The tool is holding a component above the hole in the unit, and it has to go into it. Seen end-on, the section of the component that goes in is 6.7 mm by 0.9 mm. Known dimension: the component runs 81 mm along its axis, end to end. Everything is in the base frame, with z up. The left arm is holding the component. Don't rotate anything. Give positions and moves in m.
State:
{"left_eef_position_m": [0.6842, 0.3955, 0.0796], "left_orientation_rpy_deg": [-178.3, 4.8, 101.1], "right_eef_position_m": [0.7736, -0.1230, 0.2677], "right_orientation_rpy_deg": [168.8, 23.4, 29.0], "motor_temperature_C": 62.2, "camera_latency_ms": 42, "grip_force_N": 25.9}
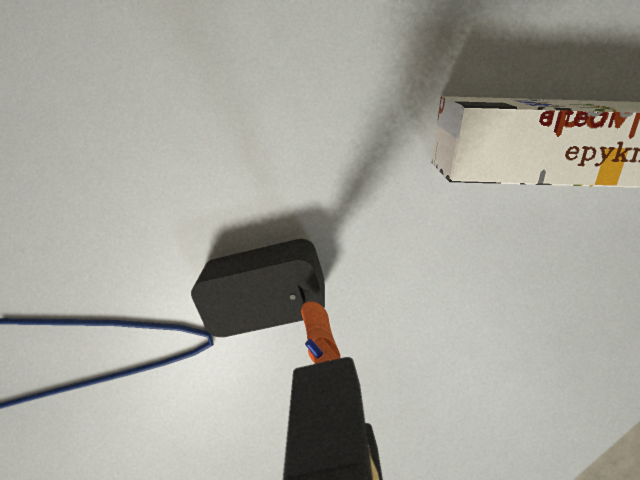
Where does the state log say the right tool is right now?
[0.7736, -0.1230, 0.2677]
